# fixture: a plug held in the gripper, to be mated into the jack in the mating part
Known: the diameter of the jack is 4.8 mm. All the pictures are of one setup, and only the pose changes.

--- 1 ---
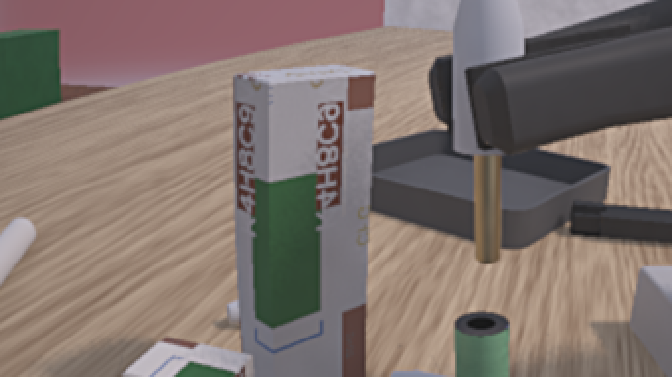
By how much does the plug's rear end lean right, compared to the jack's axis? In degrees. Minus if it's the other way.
1
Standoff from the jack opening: 10.6 mm

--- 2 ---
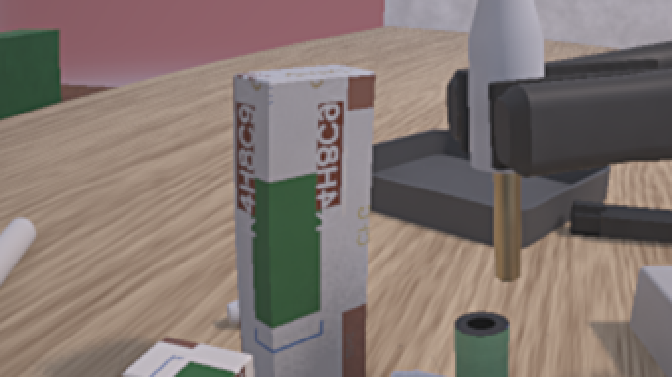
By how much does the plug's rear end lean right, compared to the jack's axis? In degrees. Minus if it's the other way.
-1
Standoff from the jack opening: 9.3 mm

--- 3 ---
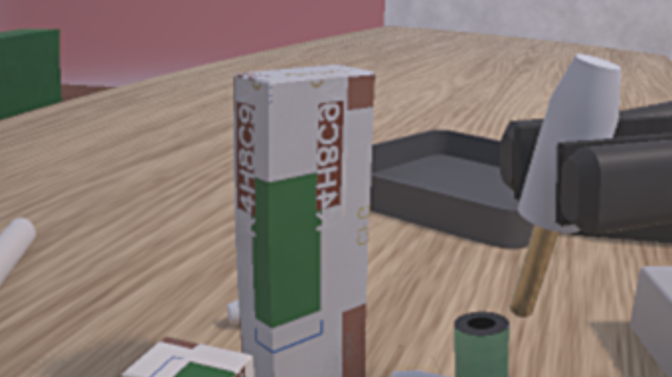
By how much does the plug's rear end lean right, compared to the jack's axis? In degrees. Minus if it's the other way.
15
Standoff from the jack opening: 0.5 mm

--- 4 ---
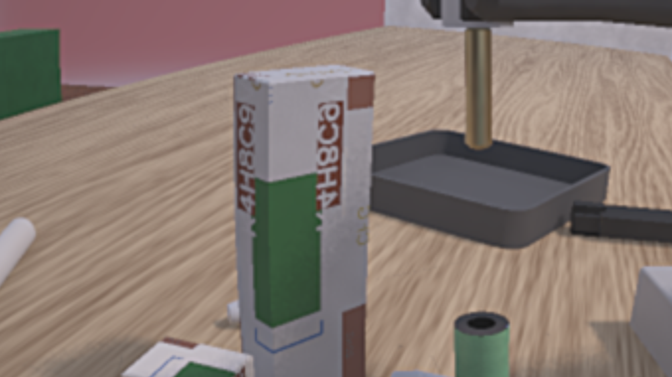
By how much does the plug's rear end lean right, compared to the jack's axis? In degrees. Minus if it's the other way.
0
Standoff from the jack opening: 29.1 mm

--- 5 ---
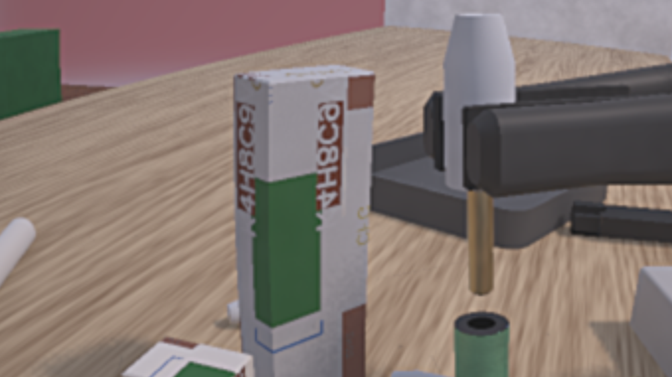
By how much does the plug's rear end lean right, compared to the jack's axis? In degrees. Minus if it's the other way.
0
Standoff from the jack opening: 5.6 mm

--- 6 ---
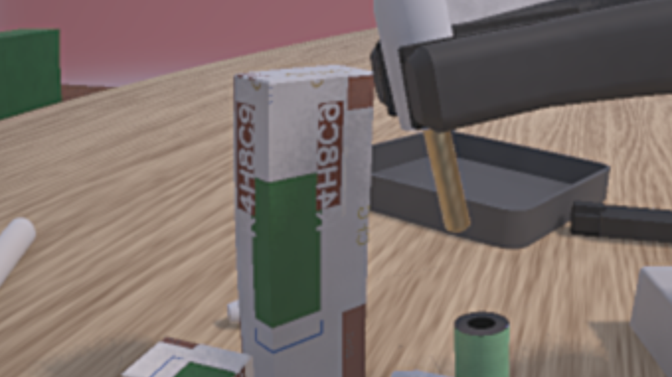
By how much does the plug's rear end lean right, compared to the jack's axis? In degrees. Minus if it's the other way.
-11
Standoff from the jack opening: 15.3 mm

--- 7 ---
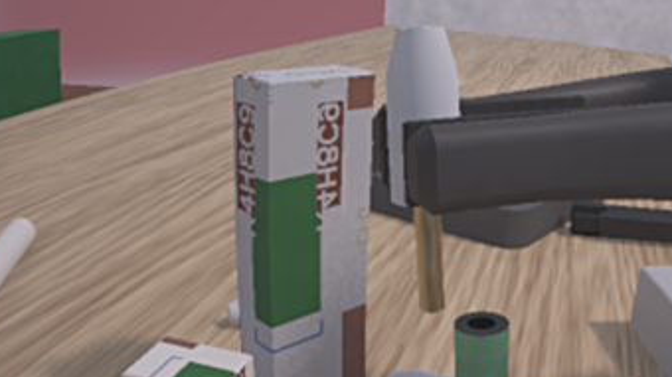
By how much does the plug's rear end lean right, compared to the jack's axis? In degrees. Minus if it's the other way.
-1
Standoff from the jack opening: 3.9 mm

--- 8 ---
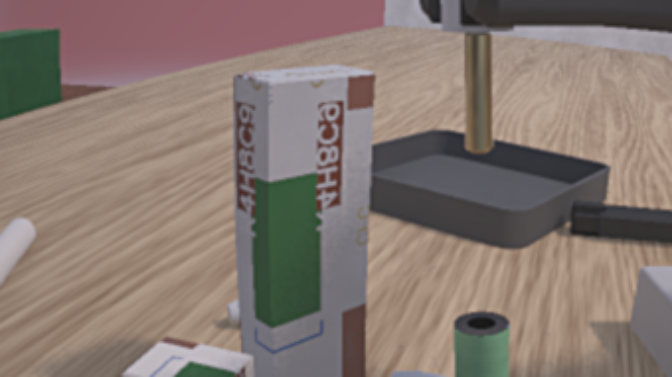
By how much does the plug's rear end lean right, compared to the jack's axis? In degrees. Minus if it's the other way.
0
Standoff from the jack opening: 28.4 mm
